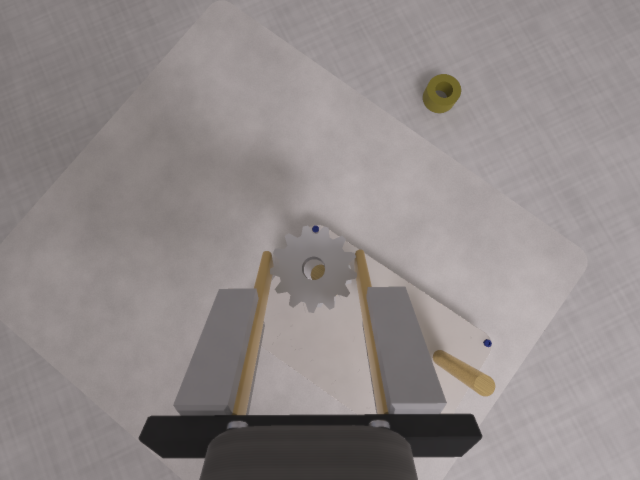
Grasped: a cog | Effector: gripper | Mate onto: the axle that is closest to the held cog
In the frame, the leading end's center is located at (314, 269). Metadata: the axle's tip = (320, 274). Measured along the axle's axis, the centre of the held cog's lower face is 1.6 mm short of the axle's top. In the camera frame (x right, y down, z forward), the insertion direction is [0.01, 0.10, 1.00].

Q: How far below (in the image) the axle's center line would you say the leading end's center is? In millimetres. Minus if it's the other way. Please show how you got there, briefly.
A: Leading end at (314, 269), axle at (320, 274)
Gap along the axis ≈ 1.6 mm
Pushed straight on, it lands at (314, 269)
Its miss has a component of 4.6 px up in the image
Scale that way ≈ 1.86 px/mm
Offset = 4.6 / 1.86 = 2.5 mm
Final answer: -2.5
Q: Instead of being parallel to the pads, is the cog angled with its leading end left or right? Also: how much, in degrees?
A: 0°
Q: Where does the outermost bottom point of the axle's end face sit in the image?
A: (320, 284)
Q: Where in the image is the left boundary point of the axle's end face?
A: (310, 274)
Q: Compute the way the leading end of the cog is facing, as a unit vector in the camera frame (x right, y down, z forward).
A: [0.01, 0.10, 1.00]
